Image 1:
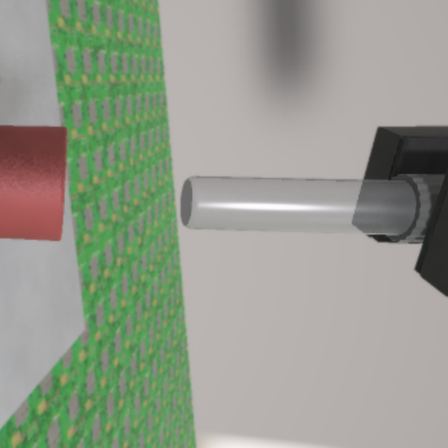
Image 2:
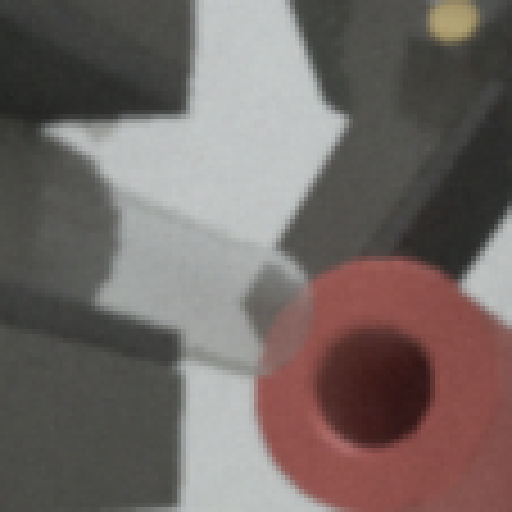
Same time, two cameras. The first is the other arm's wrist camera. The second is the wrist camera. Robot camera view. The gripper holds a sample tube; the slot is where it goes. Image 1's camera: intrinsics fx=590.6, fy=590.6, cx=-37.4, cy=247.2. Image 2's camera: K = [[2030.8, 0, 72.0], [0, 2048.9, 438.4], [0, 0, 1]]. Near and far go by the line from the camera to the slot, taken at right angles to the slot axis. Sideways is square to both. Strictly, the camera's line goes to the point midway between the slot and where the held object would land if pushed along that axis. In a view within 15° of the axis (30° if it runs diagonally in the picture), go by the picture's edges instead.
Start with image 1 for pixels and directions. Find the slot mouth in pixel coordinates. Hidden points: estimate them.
(64, 184)
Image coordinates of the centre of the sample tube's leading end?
(186, 202)
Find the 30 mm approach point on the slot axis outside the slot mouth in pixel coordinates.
(229, 190)
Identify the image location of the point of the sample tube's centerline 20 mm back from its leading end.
(300, 205)
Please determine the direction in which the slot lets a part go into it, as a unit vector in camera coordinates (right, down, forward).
[-0.98, -0.05, 0.18]
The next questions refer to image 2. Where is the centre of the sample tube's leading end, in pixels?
(257, 313)
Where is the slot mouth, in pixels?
(372, 386)
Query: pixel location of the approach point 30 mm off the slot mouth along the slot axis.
(243, 319)
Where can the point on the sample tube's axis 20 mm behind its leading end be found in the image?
(146, 276)
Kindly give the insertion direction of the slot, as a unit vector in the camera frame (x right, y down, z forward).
[0.44, 0.14, 0.89]
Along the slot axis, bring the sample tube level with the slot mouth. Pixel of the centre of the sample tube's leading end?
(351, 364)
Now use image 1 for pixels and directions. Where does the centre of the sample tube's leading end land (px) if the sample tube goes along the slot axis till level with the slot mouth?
(63, 197)
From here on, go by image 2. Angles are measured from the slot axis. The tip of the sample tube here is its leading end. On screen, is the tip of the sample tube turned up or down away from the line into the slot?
up
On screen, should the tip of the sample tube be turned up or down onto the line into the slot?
down
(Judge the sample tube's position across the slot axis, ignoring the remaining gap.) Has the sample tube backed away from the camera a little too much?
Yes
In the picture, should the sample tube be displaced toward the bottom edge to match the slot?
Yes
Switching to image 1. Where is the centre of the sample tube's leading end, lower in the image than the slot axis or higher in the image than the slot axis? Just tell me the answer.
lower
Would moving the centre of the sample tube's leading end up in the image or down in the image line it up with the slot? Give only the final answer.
up
